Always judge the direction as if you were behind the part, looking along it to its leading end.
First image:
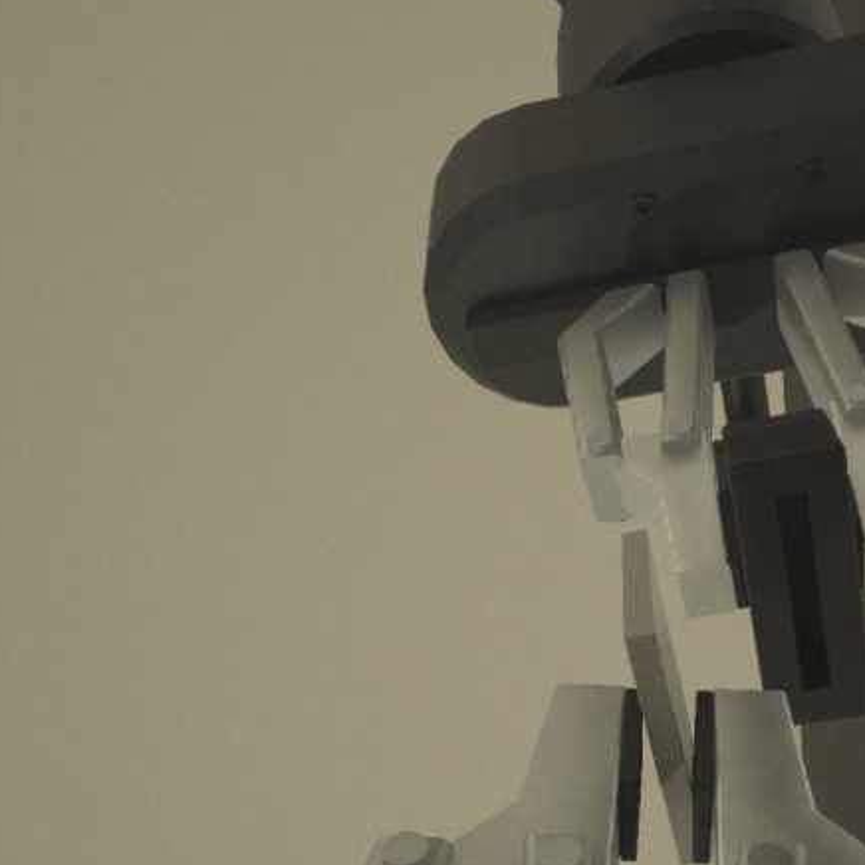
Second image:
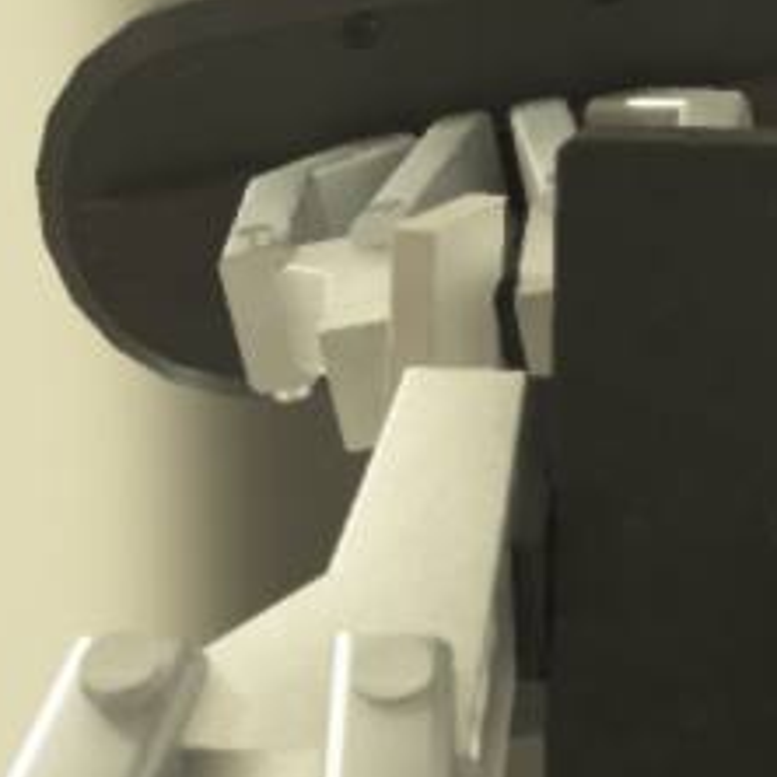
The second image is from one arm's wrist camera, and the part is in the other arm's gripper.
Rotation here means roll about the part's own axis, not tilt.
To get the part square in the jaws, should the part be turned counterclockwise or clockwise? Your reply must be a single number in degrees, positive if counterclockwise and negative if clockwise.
-13
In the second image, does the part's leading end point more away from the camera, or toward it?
toward
